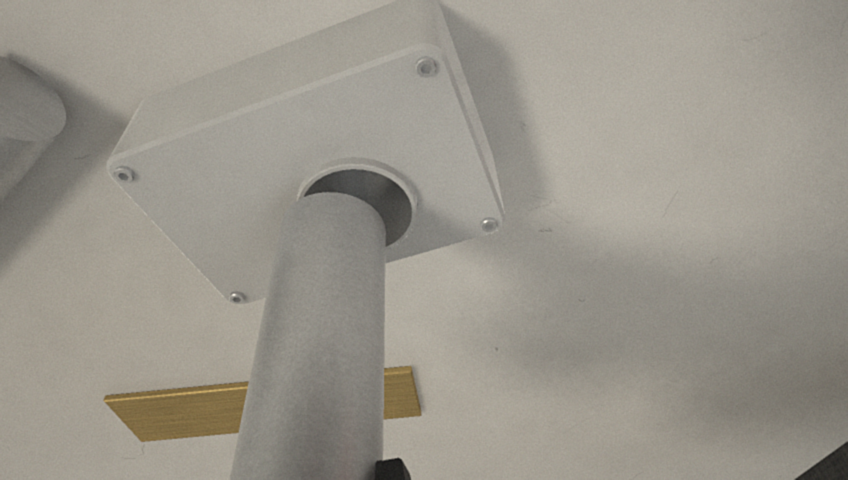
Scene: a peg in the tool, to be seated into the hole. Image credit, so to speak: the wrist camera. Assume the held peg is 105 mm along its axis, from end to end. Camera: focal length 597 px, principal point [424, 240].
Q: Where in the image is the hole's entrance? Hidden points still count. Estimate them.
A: [357, 213]

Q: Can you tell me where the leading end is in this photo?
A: [333, 232]

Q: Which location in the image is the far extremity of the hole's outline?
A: [353, 252]

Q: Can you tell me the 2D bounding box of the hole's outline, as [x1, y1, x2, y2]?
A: [301, 169, 412, 252]

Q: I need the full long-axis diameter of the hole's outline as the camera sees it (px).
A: 111 px

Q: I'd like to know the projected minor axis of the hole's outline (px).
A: 82 px

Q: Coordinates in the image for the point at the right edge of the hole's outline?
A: [411, 218]

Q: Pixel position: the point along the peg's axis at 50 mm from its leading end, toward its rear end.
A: [317, 388]

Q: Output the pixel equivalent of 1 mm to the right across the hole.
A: 3.5

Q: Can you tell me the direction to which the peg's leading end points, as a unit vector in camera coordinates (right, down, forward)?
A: [-0.04, -0.69, 0.72]

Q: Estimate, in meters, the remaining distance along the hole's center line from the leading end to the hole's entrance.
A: 0.0080 m

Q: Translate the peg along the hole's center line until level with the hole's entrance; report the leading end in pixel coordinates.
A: [335, 213]
